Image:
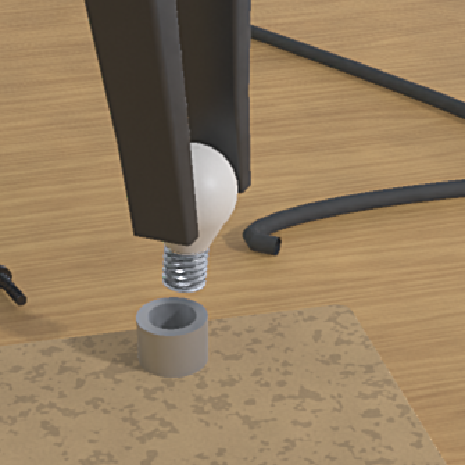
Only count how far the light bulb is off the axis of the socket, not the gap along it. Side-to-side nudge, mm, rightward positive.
-3.4 mm
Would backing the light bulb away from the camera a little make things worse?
Yes
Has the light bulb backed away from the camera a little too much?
Yes
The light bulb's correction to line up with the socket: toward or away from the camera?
Toward
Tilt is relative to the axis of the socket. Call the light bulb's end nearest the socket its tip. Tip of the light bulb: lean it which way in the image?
Right
